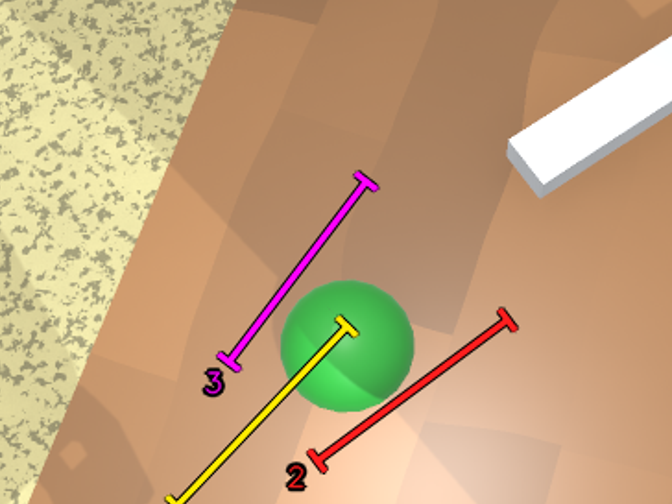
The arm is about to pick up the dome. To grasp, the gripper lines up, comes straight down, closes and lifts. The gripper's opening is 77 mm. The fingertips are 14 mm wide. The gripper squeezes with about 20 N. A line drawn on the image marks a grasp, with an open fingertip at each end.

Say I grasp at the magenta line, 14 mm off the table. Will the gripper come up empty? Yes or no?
Yes
